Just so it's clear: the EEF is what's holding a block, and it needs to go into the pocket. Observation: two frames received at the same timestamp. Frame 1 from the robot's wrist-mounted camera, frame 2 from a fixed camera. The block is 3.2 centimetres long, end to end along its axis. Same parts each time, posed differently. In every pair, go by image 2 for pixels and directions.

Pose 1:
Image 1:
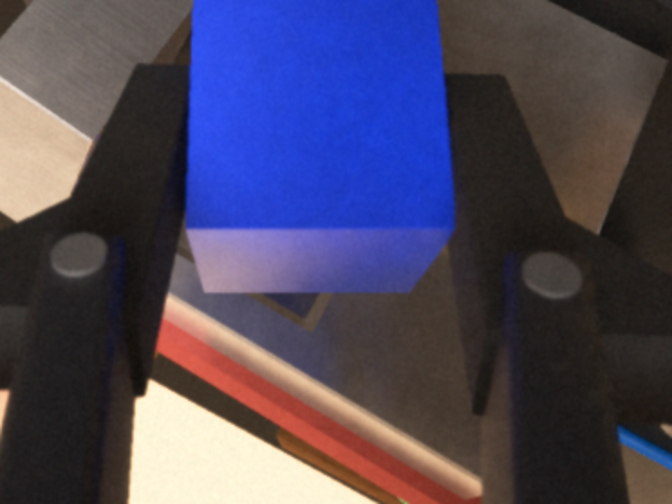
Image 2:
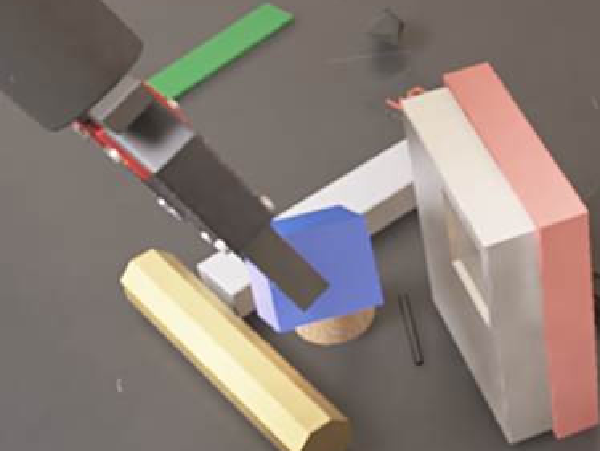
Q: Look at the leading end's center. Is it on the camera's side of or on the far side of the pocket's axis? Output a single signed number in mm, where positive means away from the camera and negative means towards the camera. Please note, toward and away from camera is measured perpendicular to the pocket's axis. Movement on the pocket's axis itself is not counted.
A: -2

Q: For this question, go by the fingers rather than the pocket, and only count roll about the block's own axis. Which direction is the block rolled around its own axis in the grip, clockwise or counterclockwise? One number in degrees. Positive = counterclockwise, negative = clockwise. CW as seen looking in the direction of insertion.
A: 3

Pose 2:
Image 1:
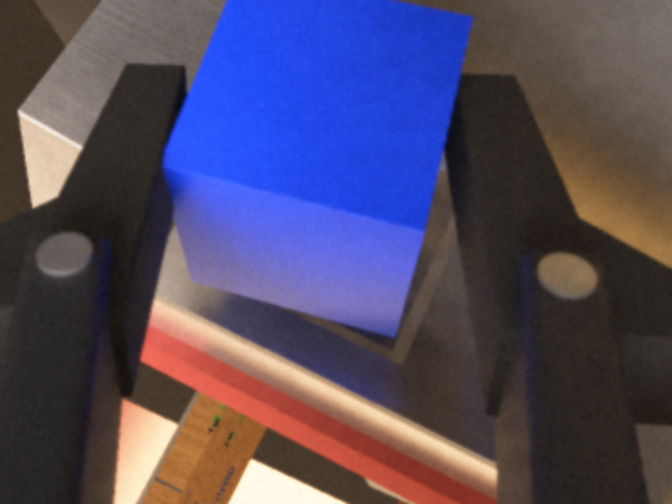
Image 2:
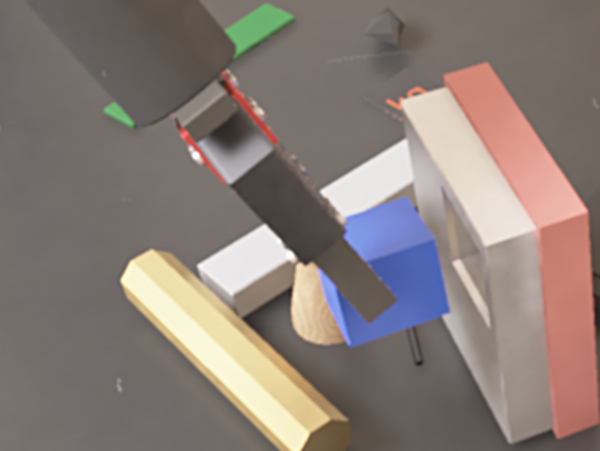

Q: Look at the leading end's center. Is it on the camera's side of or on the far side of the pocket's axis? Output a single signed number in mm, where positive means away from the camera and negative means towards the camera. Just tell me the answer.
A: -5

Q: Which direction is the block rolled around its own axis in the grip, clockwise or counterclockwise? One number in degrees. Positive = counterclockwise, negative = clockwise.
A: -13

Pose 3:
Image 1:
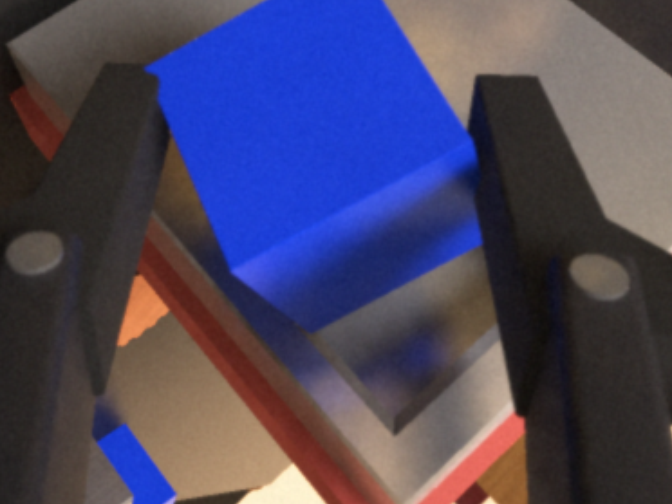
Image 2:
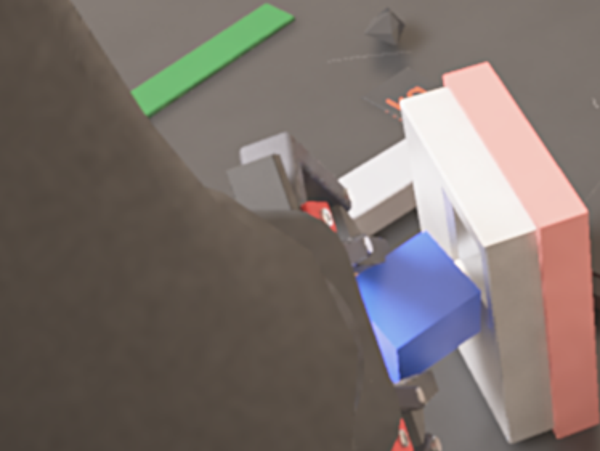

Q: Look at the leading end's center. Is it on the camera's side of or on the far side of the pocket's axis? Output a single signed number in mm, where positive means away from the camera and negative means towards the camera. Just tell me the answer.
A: 6

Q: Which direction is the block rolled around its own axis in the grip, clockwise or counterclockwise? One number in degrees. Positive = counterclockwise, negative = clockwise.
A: 27

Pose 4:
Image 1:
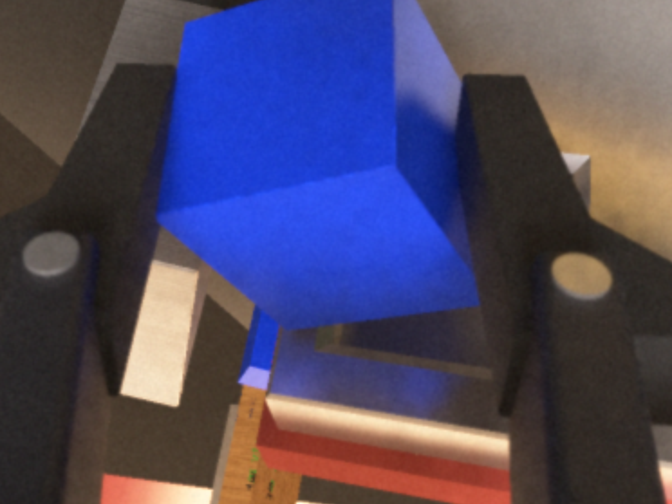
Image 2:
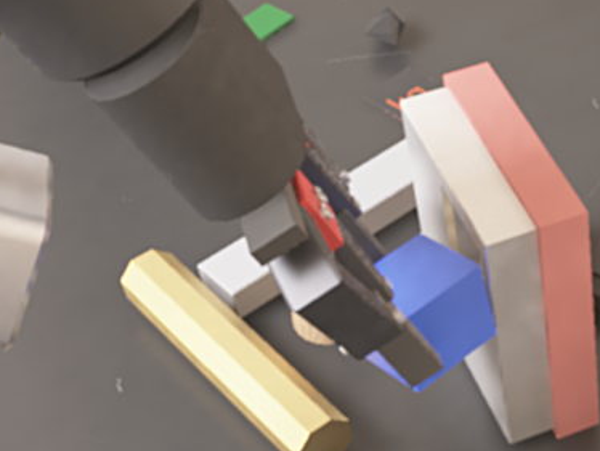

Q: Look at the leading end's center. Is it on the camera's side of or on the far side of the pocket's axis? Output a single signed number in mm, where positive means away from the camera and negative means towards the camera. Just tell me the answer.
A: -7

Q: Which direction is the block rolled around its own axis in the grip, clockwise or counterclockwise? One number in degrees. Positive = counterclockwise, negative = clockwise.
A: -1

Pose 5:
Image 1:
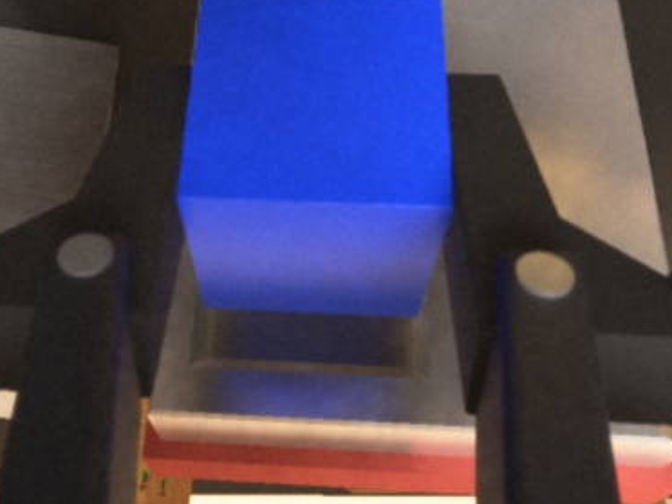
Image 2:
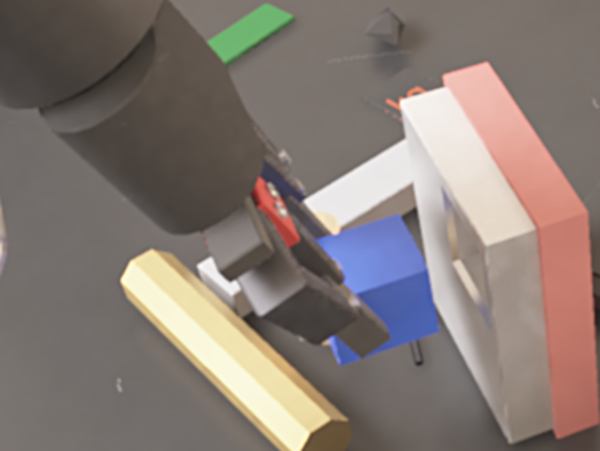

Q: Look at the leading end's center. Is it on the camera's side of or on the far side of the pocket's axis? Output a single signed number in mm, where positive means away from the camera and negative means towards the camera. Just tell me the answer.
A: 0

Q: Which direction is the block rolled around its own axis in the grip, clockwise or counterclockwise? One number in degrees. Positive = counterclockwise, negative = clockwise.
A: 0
